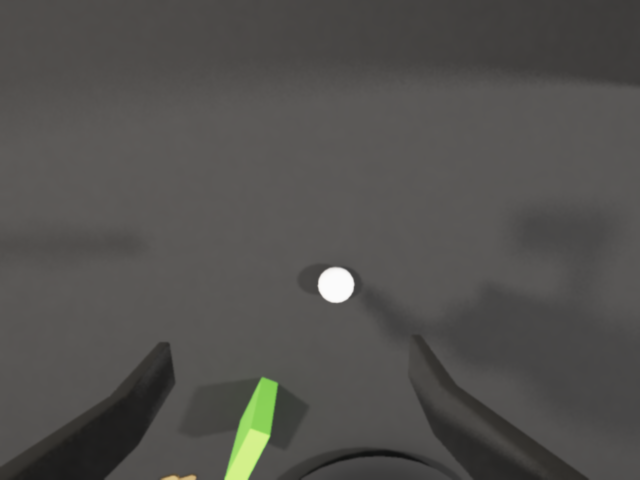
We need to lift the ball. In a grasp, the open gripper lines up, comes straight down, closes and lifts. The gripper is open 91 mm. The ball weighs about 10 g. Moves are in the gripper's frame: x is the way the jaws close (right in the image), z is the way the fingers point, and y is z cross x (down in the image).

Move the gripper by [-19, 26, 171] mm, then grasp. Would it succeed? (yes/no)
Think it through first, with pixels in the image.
Open fingertips: [231, 274] and [333, 271]
Their height above the table: 20 mm
Way in: a finger hits the ball at [337, 285].
Answer: no
